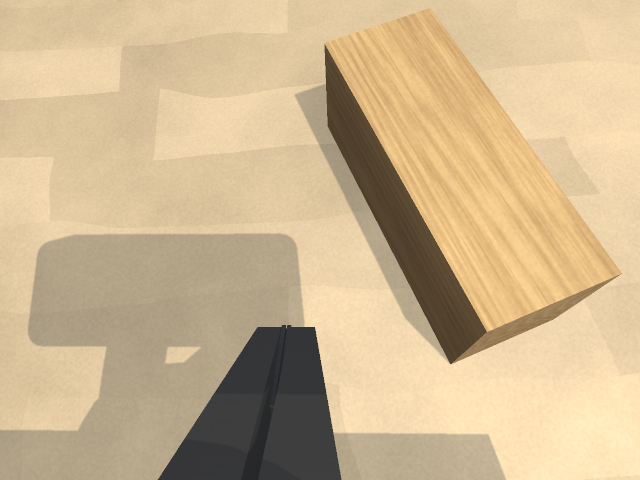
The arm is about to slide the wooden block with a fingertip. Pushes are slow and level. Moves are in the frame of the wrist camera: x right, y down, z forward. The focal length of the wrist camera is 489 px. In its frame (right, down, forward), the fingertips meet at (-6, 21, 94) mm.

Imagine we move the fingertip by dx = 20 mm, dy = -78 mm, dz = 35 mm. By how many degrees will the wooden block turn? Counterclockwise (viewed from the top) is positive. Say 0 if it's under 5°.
-21
